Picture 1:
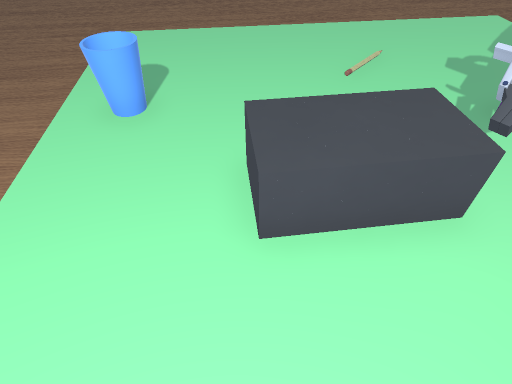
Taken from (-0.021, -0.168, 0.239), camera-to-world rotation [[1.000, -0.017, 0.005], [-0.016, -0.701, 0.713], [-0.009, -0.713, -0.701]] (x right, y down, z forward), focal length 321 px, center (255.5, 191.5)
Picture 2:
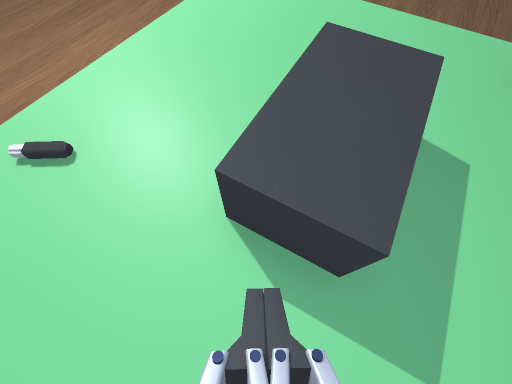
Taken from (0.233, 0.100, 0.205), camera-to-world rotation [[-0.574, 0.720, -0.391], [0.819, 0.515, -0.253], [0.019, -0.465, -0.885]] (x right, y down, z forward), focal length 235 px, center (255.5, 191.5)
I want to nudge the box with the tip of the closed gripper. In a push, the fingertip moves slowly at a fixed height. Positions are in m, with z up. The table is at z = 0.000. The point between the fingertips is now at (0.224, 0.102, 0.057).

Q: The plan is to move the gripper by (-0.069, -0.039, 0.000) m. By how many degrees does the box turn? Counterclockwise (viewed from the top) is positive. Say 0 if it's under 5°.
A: -8
